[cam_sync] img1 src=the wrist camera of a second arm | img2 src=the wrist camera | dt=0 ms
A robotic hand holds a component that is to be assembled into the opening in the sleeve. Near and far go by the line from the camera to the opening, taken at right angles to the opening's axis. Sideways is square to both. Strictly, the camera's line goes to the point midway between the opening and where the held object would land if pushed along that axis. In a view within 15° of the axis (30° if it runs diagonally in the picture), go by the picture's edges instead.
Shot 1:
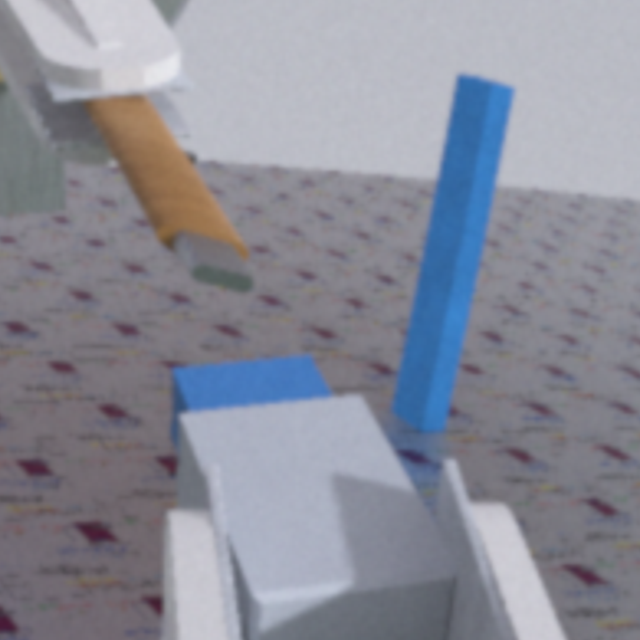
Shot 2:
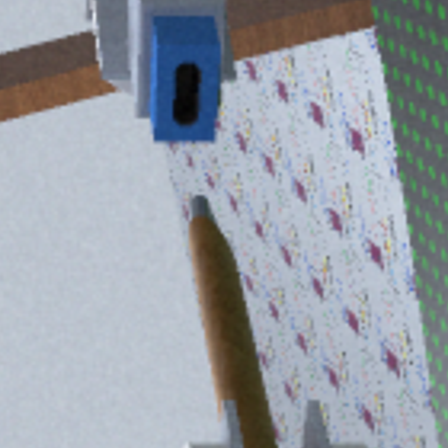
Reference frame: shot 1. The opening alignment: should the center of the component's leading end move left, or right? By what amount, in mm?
left, 3.5 mm
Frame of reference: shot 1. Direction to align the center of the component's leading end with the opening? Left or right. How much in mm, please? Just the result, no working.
left, 3.5 mm
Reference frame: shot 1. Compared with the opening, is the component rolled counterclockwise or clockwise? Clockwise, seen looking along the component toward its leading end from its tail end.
counterclockwise
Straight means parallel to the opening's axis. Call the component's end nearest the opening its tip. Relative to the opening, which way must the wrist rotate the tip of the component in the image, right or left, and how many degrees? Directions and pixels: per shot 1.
Left, 2 degrees
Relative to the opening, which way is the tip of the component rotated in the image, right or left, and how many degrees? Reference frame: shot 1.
Right, 2 degrees
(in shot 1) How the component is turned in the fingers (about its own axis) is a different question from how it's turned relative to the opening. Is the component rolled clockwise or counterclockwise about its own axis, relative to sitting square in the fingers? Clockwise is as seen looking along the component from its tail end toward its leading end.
counterclockwise
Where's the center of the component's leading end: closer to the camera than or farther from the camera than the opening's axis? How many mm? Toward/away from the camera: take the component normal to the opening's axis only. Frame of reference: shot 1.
farther, 2.0 mm
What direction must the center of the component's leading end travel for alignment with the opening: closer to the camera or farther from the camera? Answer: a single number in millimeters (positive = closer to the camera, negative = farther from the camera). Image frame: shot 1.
2.0
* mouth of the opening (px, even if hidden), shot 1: (240, 396)
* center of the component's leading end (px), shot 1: (223, 278)
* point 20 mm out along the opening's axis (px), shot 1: (190, 290)
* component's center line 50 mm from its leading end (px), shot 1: (117, 103)
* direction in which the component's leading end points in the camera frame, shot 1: [0.23, 0.55, -0.80]
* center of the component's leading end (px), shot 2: (206, 223)
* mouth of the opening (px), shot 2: (186, 94)
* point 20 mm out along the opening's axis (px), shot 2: (202, 176)
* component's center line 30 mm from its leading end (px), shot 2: (239, 386)
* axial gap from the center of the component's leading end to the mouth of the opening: 22.6 mm
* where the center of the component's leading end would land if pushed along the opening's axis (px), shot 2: (188, 126)
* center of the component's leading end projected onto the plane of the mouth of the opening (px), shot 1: (283, 395)
